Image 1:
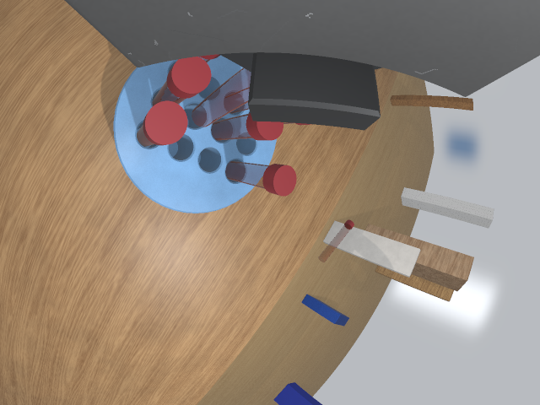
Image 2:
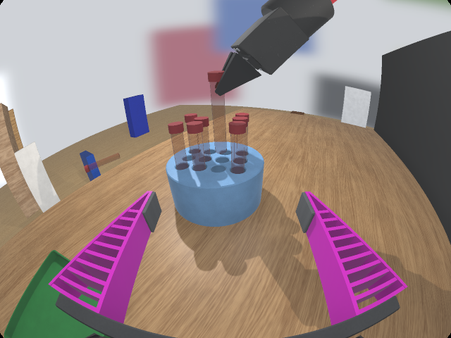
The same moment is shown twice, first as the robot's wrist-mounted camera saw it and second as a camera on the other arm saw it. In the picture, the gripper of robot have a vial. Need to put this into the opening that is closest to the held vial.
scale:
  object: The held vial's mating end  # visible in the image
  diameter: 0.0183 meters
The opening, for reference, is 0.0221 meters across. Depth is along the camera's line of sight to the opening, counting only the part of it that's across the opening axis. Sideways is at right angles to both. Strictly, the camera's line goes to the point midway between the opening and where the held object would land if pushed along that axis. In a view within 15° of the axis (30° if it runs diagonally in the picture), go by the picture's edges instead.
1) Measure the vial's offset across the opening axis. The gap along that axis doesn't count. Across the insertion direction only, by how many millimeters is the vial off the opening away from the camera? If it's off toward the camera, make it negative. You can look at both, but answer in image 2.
+2.4 mm
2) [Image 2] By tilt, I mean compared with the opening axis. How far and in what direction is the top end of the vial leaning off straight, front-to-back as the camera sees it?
10° toward the camera
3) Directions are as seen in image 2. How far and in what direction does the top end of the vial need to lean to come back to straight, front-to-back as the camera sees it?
10° away from the camera
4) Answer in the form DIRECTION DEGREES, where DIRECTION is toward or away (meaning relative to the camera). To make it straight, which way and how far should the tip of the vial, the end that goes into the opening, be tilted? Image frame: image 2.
toward 10
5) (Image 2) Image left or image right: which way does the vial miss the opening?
Image left
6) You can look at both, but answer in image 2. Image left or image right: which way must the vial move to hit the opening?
Image right
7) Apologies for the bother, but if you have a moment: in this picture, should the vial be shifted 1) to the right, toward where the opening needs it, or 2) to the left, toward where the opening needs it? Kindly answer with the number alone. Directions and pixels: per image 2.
1
